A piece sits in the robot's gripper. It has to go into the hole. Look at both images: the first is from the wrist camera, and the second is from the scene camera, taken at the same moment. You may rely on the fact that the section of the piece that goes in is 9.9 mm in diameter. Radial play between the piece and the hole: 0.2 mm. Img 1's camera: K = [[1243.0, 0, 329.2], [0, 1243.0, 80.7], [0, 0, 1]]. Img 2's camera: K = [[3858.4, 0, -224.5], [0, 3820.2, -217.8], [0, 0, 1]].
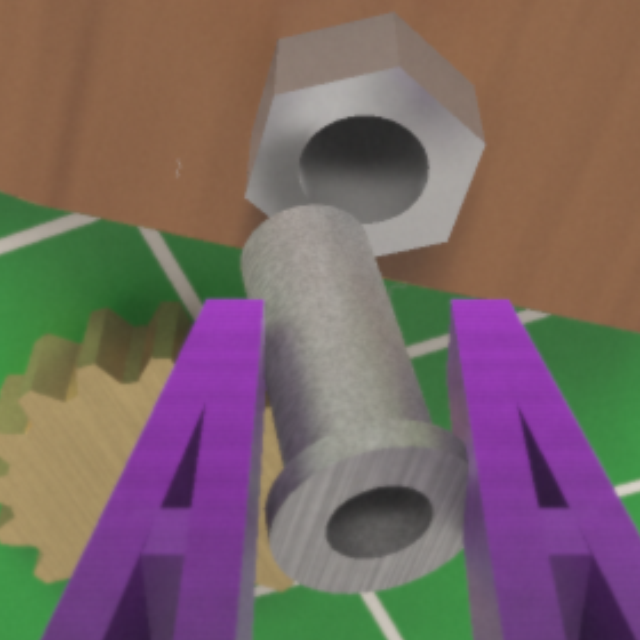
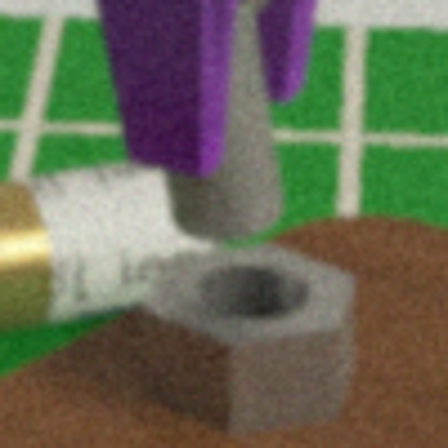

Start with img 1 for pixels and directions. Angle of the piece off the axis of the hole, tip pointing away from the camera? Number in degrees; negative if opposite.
-3
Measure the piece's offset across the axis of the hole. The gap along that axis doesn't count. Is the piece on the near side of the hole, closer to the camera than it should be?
No
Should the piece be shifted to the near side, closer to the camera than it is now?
Yes
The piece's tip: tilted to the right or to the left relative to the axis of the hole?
Left
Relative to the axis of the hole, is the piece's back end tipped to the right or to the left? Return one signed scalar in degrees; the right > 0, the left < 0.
11
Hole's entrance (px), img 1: (363, 171)
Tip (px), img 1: (305, 256)
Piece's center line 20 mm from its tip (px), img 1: (363, 463)
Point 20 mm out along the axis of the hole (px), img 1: (371, 346)
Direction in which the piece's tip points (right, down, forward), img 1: [-0.20, -0.54, 0.82]
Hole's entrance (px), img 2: (250, 292)
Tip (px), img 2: (226, 209)
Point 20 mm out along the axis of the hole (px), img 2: (251, 84)
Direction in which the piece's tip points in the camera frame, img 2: [0.19, 0.86, 0.47]
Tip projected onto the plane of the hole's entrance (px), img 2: (226, 260)
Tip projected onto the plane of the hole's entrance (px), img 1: (306, 216)
